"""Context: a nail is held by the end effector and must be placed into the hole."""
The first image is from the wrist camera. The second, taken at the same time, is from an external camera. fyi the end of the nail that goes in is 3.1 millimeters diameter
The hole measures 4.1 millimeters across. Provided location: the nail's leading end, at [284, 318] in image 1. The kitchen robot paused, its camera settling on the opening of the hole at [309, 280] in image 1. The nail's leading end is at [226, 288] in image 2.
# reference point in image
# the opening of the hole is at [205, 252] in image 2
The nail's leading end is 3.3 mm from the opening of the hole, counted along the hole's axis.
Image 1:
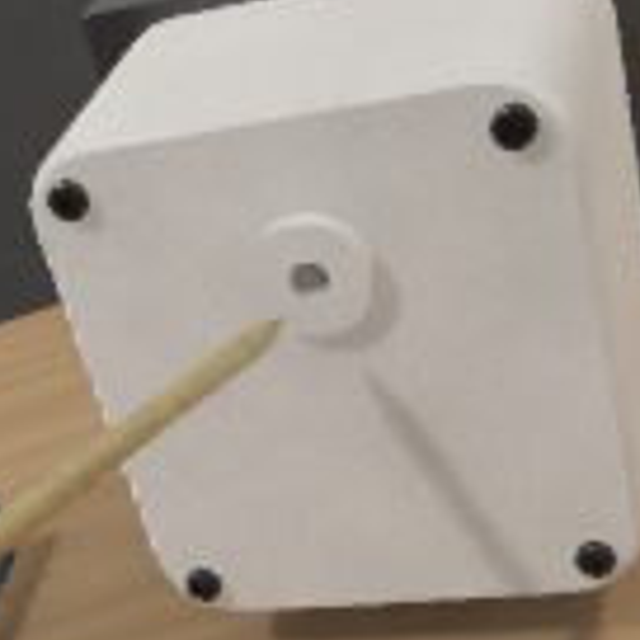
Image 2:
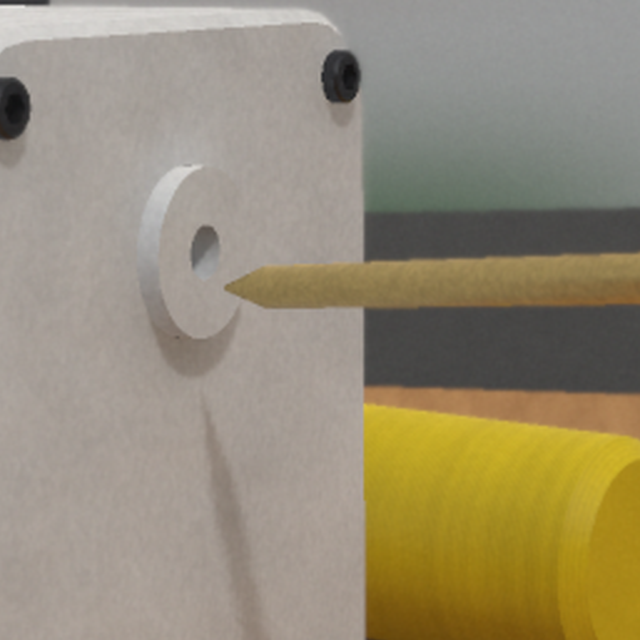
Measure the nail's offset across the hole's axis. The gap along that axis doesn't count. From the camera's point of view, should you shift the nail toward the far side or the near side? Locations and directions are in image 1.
The near side
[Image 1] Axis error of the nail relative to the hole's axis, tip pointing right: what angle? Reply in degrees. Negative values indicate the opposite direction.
19
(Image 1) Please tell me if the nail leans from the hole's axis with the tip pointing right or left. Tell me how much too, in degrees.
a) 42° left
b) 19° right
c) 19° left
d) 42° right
b
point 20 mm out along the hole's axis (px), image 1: [261, 387]
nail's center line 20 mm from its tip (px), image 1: [167, 407]
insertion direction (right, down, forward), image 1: [0.28, -0.63, 0.72]
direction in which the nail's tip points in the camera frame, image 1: [0.59, -0.52, 0.62]
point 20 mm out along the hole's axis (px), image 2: [453, 271]
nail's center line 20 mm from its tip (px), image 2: [421, 283]
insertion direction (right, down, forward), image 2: [-0.76, -0.01, 0.65]
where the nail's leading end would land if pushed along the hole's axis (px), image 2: [187, 284]
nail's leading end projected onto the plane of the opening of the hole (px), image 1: [292, 302]
